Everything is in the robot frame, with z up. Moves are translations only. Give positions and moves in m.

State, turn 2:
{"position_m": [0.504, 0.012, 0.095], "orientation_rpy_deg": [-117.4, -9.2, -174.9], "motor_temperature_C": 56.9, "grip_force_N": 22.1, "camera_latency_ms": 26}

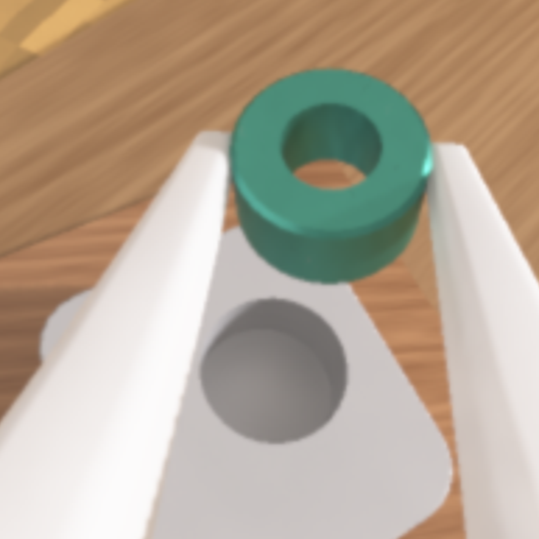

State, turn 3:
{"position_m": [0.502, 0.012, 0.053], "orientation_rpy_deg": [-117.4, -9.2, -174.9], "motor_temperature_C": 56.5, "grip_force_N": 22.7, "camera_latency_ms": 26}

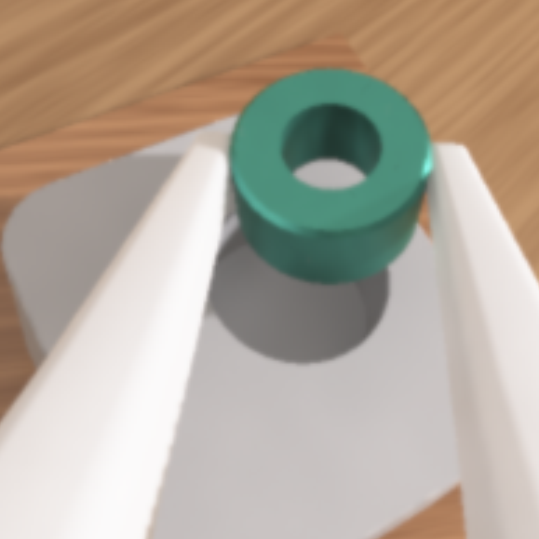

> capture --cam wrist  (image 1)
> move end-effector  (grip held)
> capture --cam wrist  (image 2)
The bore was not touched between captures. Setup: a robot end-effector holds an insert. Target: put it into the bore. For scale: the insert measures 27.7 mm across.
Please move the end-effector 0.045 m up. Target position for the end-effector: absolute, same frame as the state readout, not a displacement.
[0.502, 0.012, 0.098]
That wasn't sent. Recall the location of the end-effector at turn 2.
[0.504, 0.012, 0.095]
